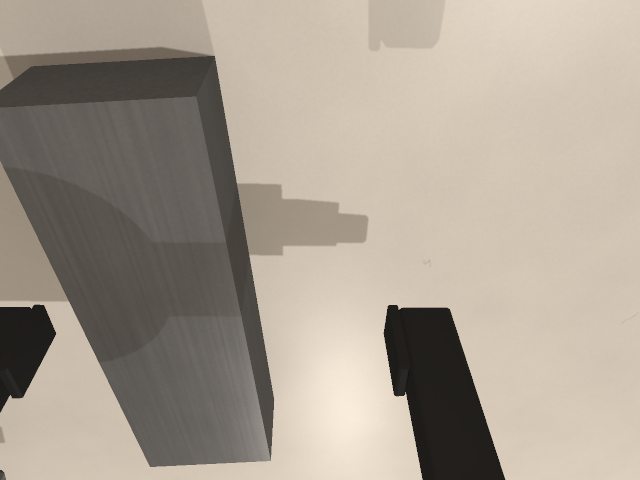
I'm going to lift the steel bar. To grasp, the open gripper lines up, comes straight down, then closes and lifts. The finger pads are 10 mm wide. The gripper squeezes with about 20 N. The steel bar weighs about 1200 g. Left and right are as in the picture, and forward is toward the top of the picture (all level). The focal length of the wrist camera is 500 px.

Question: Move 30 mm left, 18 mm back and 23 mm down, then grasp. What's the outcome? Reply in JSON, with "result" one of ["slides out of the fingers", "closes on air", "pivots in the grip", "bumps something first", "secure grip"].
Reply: {"result": "secure grip"}
